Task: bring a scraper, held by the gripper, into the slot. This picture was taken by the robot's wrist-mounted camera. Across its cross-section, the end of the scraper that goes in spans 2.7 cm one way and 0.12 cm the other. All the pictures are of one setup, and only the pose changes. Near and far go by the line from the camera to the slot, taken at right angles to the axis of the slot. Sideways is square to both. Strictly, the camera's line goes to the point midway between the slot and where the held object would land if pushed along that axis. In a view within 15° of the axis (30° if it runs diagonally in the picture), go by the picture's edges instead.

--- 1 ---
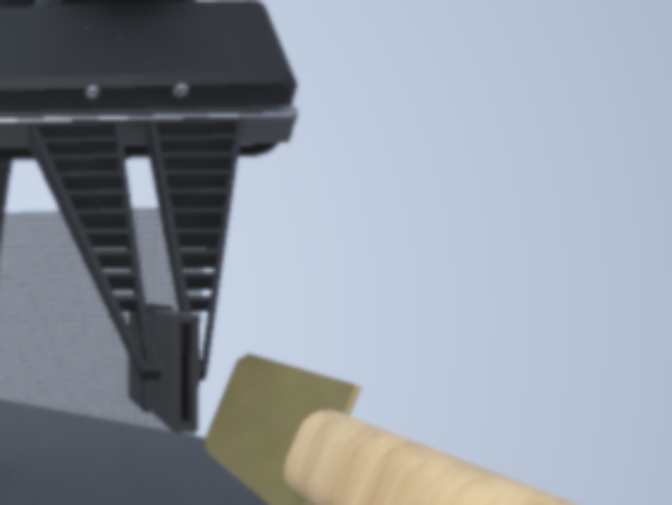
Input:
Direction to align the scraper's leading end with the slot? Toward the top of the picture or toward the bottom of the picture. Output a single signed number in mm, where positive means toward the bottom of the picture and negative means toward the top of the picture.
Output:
-4
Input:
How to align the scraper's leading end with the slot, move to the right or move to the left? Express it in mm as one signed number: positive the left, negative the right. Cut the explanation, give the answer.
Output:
5
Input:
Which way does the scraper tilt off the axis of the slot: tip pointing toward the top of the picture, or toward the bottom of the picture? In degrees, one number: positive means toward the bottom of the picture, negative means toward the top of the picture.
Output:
0
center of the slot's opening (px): (186, 373)
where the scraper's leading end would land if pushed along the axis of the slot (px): (204, 389)

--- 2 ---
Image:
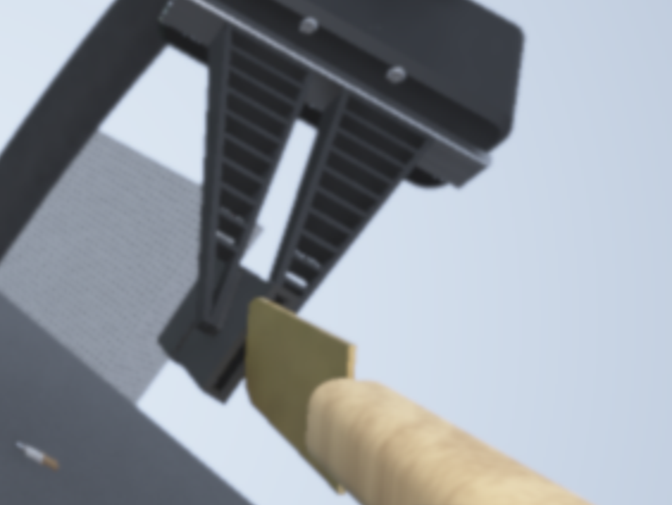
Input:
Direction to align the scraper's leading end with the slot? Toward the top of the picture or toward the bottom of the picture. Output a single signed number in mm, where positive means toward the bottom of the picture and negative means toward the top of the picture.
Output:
0
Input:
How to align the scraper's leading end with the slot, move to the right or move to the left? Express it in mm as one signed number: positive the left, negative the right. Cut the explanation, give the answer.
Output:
0
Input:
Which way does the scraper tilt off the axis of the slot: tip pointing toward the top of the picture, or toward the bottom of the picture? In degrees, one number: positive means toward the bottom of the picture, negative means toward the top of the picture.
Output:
0
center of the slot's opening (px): (249, 345)
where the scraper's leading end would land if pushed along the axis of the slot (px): (247, 345)

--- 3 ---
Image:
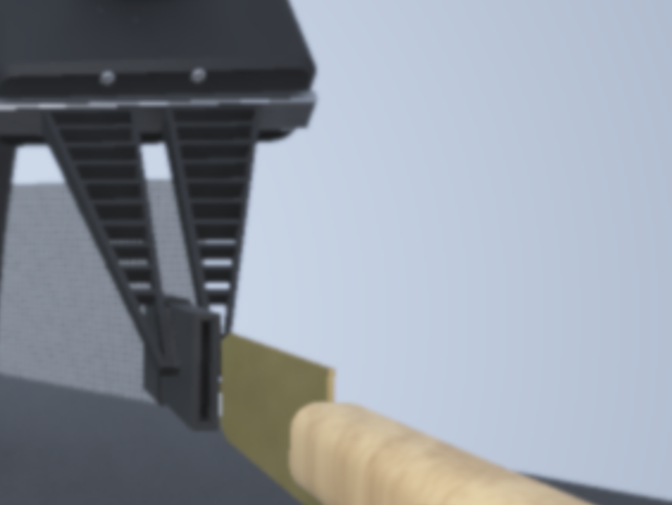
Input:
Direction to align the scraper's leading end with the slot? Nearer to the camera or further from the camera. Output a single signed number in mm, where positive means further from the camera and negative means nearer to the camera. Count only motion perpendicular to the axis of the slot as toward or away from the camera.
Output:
0
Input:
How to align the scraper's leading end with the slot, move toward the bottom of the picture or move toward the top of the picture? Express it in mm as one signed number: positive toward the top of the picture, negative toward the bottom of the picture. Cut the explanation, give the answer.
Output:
0
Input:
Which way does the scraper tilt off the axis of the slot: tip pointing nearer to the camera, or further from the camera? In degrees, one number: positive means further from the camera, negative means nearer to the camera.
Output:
0
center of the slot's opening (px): (206, 372)
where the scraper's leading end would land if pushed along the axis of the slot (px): (206, 372)

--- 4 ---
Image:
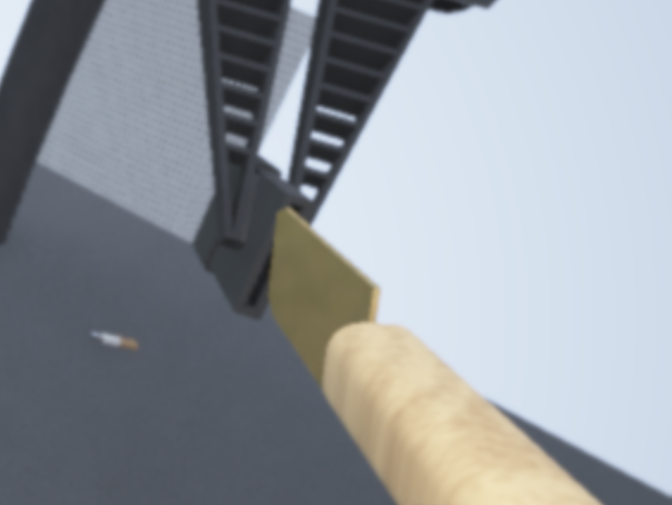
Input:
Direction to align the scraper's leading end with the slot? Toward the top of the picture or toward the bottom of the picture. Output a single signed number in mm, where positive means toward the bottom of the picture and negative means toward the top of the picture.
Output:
3
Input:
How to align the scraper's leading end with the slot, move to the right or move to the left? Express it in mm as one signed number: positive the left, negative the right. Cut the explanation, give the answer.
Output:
-1
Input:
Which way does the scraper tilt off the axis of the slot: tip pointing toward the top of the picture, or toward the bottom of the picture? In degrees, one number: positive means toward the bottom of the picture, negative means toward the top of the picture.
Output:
0
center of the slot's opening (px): (273, 258)
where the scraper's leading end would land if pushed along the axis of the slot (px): (268, 249)

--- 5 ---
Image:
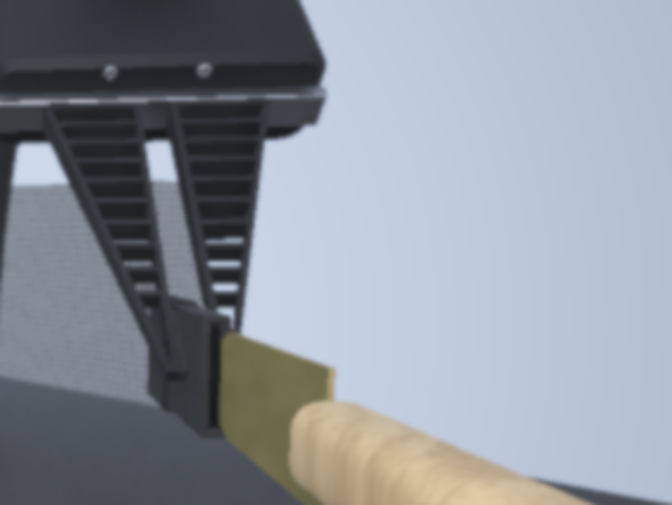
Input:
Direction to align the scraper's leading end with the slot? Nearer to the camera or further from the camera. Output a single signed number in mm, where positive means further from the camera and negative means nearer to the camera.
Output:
0
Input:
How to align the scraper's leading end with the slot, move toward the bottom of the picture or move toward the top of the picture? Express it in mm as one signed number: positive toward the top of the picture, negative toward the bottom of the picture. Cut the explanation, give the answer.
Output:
0
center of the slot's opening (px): (215, 377)
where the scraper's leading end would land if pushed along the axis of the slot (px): (215, 377)

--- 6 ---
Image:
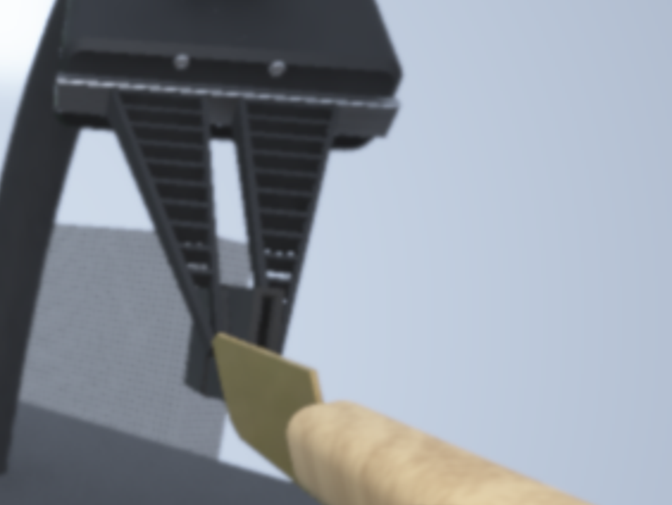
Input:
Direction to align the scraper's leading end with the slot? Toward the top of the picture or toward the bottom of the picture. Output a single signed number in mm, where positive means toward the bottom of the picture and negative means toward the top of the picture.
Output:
-8
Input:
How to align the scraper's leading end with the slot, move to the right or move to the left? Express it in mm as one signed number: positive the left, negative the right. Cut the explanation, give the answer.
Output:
-11
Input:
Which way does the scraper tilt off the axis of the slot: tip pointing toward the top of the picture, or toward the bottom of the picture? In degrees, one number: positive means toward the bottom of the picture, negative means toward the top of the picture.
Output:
-3
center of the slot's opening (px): (261, 351)
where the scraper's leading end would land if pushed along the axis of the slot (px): (219, 380)

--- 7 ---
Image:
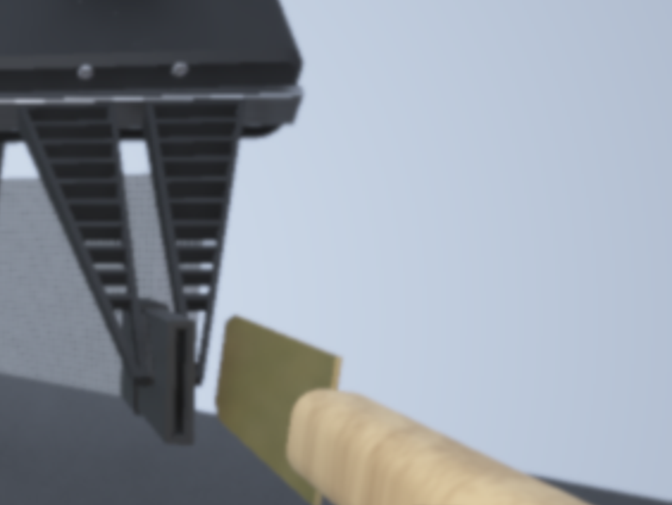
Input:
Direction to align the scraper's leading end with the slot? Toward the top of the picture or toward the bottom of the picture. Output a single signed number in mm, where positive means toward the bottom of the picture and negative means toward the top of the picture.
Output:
6
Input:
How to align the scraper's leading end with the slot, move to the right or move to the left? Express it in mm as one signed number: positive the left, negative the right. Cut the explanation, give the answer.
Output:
9
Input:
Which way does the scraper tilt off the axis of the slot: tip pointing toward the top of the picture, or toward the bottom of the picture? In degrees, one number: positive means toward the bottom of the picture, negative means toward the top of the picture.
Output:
-2
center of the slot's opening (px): (180, 383)
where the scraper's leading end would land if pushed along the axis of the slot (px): (217, 361)
